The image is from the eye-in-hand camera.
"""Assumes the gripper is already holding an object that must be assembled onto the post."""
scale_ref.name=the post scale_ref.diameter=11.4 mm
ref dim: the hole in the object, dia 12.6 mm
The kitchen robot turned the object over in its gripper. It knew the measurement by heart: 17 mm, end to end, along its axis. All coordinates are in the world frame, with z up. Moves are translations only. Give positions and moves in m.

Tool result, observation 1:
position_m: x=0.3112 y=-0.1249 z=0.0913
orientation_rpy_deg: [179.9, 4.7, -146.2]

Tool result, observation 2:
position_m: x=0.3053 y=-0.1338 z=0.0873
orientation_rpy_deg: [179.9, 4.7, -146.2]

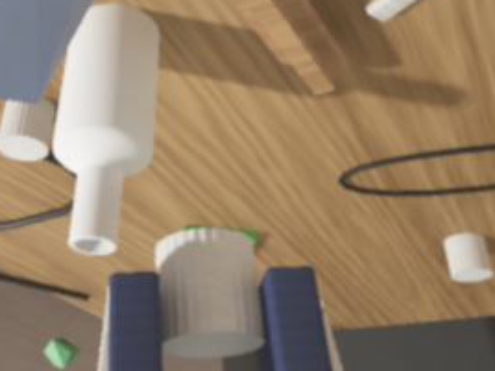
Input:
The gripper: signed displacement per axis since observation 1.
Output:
x=-0.0059 y=-0.0089 z=-0.0040
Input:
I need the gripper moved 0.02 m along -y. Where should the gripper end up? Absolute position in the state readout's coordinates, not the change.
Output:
x=0.3053 y=-0.1538 z=0.0873
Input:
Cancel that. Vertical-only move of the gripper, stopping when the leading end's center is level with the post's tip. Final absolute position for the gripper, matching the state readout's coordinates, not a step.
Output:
x=0.3053 y=-0.1338 z=0.0737
